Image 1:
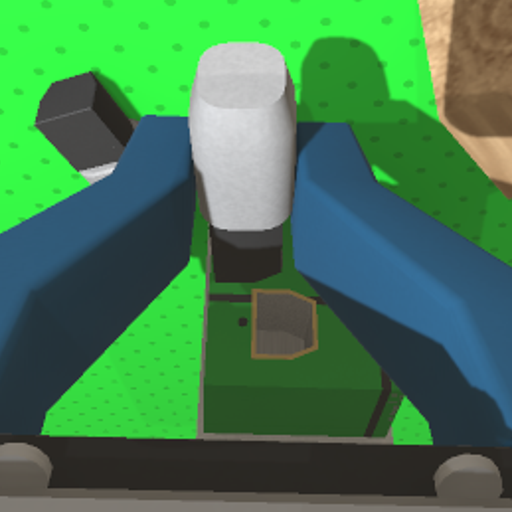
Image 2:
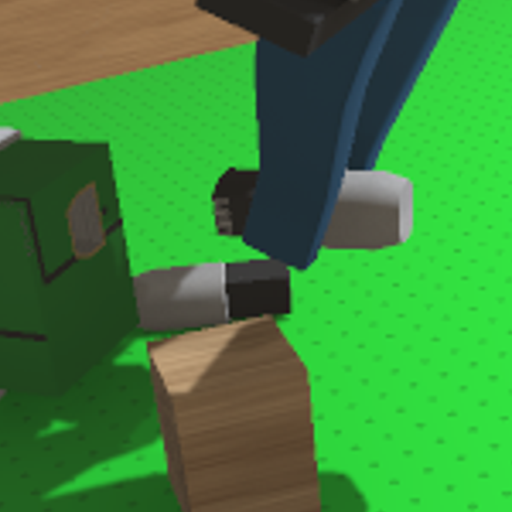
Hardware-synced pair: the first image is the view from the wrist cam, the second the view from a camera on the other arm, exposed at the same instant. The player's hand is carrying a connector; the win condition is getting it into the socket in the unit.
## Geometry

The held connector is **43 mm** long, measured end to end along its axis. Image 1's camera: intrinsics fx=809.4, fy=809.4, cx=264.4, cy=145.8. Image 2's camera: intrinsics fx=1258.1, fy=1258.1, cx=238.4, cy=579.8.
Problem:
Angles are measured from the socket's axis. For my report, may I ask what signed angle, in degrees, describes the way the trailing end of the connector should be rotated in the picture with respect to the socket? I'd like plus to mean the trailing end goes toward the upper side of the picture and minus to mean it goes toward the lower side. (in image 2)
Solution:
-1.8°

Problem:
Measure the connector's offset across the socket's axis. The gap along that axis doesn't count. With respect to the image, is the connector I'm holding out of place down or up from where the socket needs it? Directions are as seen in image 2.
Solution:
up

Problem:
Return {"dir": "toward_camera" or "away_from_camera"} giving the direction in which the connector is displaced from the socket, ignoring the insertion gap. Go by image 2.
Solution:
{"dir": "away_from_camera"}

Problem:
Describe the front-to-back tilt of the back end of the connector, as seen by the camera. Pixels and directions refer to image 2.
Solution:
Leaning away from the camera

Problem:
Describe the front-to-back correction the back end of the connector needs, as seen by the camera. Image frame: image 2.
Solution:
Leaning toward the camera

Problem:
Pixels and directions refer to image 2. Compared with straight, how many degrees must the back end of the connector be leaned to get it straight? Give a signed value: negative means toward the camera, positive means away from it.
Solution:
-3.2°
